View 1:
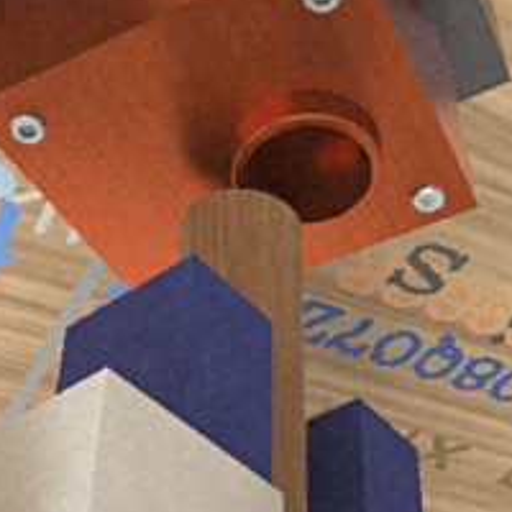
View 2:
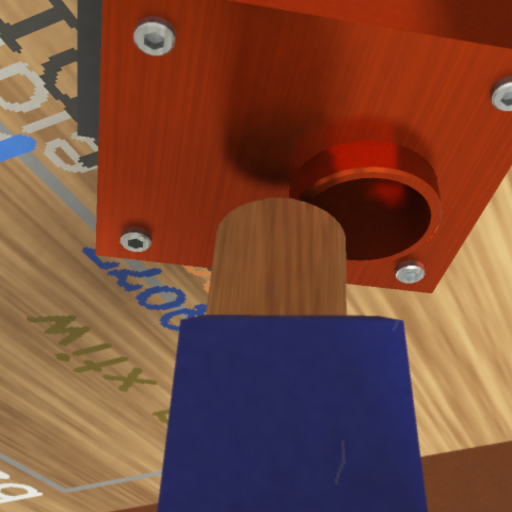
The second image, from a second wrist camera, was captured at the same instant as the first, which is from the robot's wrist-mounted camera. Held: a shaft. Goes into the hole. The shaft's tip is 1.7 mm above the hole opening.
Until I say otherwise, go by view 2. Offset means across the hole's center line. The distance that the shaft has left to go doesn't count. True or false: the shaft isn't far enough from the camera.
True

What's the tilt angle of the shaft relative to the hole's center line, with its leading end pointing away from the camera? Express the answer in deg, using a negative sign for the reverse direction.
+1

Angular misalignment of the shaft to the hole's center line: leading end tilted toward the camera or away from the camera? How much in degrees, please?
away, 1°

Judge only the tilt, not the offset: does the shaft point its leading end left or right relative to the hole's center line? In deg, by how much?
right, 3°

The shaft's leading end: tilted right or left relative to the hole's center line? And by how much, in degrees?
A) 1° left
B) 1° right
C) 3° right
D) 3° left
C
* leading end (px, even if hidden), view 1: [241, 224]
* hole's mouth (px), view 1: [308, 177]
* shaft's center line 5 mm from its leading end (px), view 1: [240, 253]
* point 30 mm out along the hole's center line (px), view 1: [324, 366]
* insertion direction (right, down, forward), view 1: [-0.05, -0.83, 0.56]
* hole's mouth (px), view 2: [365, 221]
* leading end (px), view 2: [281, 230]
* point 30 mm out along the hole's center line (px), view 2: [388, 453]
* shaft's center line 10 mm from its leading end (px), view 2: [277, 297]
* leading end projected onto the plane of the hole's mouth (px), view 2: [281, 220]
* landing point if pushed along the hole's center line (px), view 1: [240, 214]

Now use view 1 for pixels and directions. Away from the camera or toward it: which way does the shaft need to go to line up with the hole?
toward
